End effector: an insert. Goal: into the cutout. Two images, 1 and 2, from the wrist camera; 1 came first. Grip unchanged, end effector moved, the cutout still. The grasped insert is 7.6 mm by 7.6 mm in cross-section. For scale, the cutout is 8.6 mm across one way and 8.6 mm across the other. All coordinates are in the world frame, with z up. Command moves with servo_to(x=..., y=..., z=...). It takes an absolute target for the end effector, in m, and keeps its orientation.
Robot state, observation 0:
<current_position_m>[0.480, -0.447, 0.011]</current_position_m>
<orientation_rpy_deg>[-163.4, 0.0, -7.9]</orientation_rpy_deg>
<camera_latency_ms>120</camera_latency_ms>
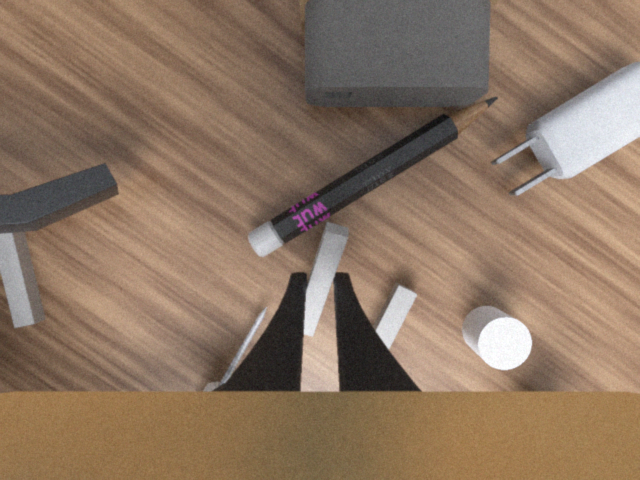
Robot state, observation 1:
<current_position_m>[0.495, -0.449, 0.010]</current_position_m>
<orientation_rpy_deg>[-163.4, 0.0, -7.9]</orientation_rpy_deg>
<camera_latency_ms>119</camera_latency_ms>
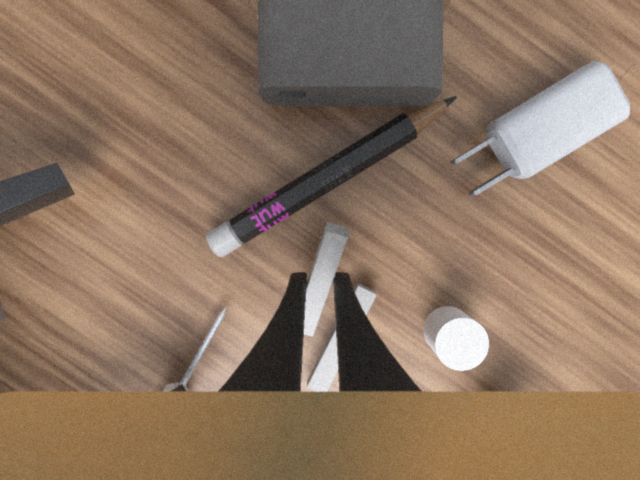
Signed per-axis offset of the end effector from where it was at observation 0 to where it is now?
[0.015, -0.002, -0.001]
